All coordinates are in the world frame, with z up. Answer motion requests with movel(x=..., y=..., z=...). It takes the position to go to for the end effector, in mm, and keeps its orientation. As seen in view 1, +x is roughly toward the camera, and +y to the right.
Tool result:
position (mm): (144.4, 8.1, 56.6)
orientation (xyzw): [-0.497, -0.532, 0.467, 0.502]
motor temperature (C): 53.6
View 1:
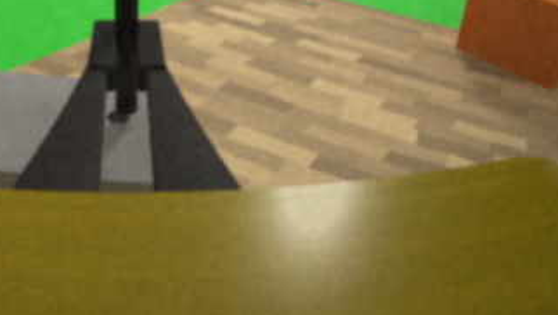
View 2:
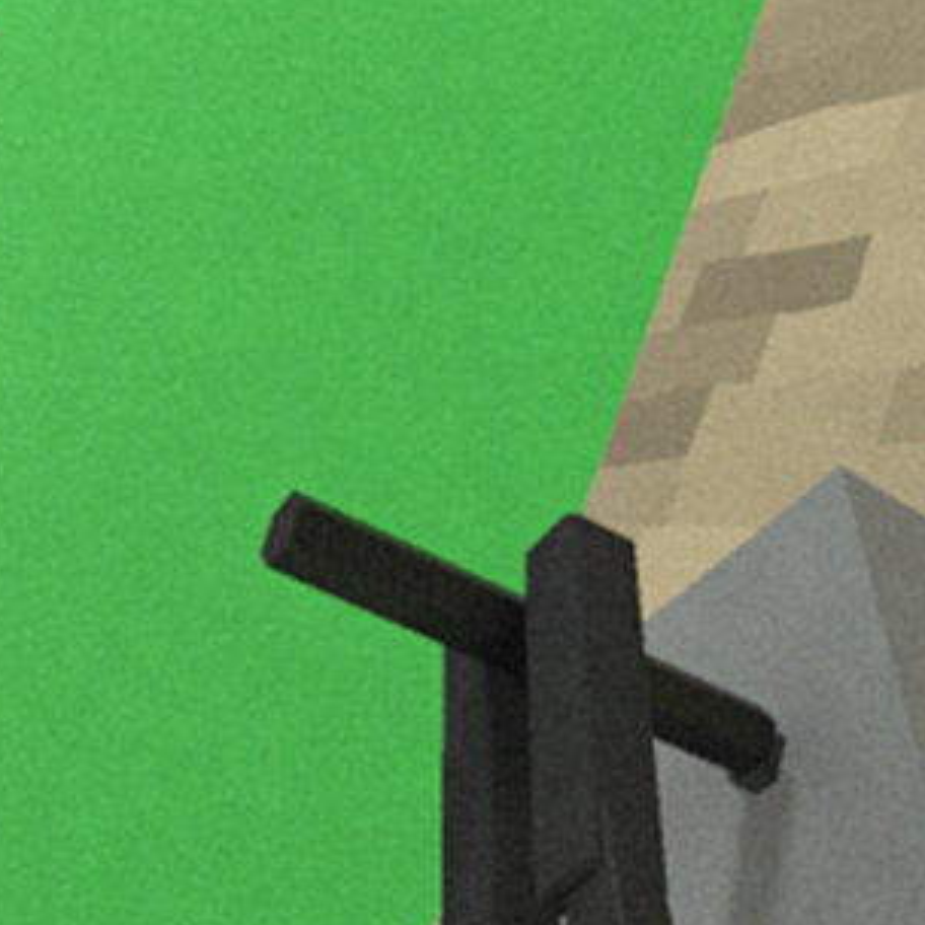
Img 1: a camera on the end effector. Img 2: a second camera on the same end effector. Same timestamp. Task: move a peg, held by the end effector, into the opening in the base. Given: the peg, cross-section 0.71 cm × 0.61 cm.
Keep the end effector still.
movel(x=144.4, y=8.1, z=56.6)
